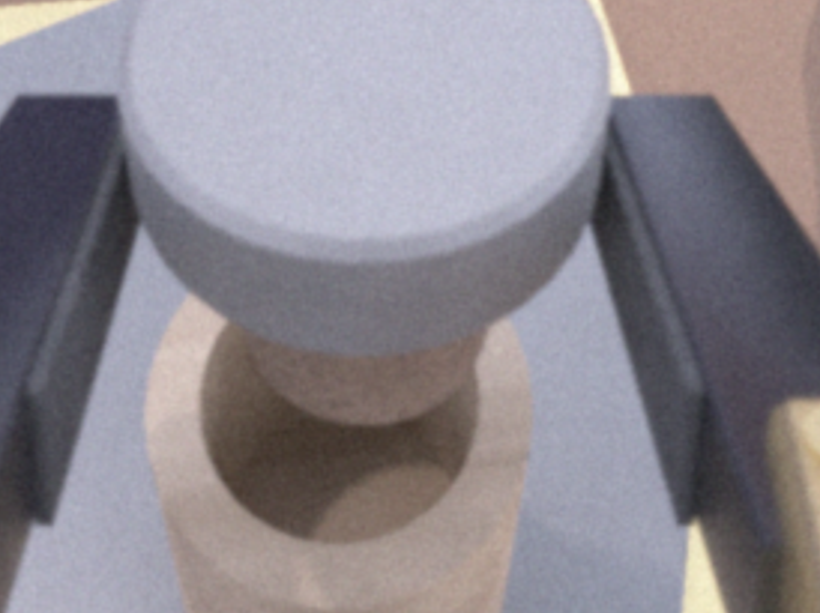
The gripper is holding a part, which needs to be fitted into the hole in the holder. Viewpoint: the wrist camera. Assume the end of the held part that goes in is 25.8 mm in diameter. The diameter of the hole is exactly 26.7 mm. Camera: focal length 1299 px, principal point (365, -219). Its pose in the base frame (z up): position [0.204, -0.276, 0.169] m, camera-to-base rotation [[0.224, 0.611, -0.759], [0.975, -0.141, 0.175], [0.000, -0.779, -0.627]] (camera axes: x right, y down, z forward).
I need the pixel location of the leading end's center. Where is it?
(366, 306)

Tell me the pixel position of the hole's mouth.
(339, 392)

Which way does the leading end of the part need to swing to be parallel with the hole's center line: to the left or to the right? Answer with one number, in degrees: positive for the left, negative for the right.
0

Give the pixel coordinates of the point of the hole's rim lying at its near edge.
(340, 544)

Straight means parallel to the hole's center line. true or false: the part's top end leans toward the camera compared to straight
false

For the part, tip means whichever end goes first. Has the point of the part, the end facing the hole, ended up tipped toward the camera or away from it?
Toward the camera

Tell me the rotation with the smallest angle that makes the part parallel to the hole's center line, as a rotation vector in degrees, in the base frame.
[1, 4, 0]

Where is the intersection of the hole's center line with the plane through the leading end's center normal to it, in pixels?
(337, 306)

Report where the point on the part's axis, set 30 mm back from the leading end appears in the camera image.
(364, 67)

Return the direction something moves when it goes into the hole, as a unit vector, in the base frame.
[0.00, 0.00, -1.00]
